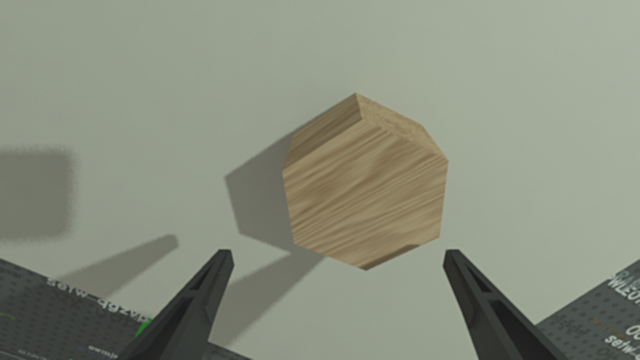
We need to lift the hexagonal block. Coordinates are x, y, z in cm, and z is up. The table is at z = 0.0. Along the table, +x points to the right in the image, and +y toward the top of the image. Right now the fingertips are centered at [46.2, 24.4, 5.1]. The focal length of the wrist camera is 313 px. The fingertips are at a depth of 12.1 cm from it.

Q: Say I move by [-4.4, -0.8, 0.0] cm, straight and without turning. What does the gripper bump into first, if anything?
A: Nothing
